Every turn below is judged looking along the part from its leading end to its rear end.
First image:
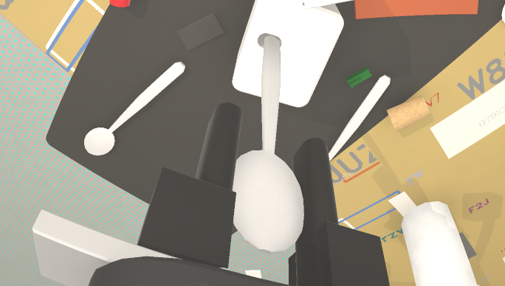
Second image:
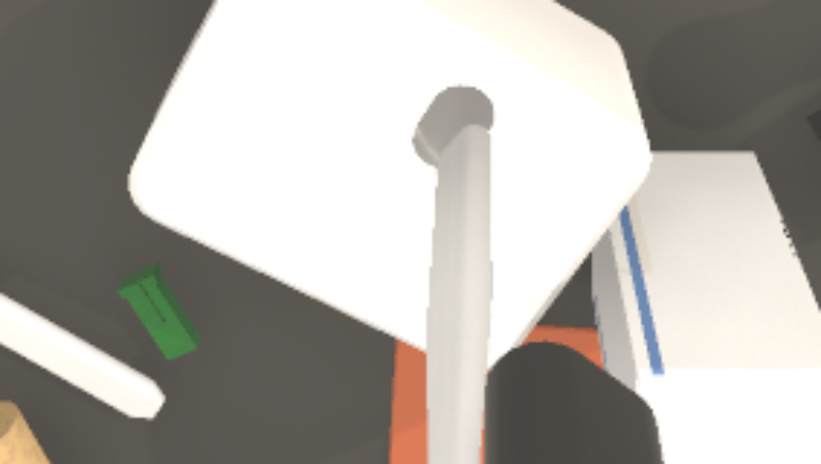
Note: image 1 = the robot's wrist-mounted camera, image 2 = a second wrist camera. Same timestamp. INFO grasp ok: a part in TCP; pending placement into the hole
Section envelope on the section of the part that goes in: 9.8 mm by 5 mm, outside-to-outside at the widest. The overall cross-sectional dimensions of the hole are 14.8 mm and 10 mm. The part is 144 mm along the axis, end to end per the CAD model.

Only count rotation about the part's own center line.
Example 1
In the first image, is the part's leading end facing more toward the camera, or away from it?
Away
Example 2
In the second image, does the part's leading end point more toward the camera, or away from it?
Away
